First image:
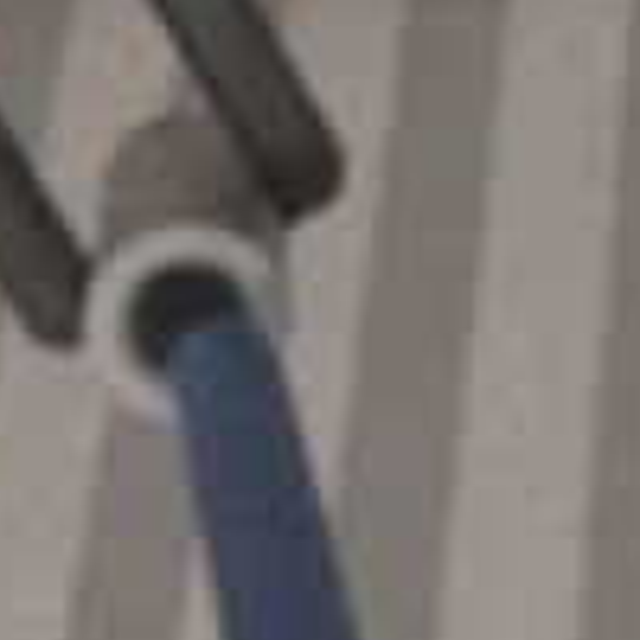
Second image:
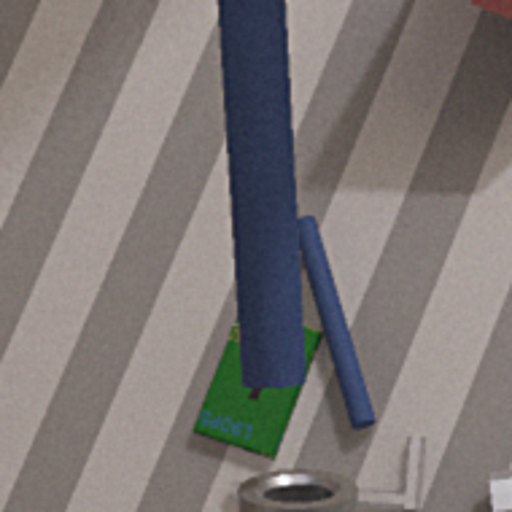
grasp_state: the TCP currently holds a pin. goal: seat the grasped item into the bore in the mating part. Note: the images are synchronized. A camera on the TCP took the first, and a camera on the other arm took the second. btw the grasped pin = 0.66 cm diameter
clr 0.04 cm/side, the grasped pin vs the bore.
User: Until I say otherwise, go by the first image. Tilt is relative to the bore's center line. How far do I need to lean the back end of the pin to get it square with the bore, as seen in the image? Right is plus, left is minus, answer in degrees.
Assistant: -5°
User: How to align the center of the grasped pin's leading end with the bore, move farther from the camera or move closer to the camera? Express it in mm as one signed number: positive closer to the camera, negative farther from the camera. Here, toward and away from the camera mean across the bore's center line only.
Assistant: -0.9
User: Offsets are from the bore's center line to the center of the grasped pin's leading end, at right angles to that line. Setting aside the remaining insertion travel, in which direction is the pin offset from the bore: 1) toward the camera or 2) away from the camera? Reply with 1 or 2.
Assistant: 1
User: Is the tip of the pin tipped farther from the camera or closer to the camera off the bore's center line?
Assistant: Closer
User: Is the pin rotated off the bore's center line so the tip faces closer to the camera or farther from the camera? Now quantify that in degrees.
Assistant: 4° closer
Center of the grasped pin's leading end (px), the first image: (226,371)
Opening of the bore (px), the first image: (190,326)
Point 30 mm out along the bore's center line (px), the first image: (189,500)
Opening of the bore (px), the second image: (298,488)
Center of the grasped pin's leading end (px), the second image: (274,383)
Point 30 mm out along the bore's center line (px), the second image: (292,197)
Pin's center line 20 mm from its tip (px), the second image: (262,182)
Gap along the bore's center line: 11.3 mm
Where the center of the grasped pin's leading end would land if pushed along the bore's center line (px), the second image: (276,487)
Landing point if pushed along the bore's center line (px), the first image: (225,312)
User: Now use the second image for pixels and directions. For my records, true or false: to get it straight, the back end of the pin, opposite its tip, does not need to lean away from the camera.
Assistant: True
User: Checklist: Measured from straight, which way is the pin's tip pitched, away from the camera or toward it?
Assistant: The tip is pitched 6° toward the camera.
